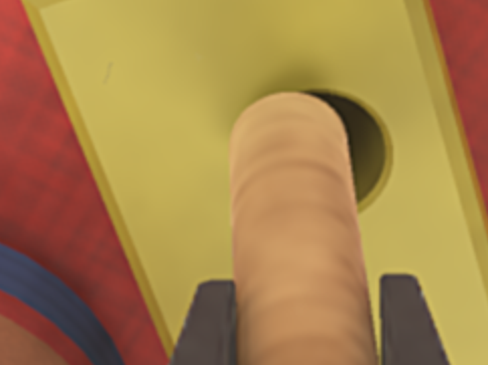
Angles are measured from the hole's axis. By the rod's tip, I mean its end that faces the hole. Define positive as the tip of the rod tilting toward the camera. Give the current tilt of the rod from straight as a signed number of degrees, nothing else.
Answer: 2
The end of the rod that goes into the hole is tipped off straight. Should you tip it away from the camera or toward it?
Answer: away
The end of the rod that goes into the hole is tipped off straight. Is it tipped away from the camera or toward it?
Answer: toward
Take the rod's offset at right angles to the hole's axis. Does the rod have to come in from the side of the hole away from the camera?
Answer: No
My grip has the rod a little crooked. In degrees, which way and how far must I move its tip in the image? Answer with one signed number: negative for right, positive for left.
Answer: -2°
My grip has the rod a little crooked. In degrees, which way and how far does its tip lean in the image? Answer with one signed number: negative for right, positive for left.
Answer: 2°
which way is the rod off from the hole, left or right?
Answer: left
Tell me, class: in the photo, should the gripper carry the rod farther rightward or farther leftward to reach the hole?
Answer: It should carry it farther rightward.
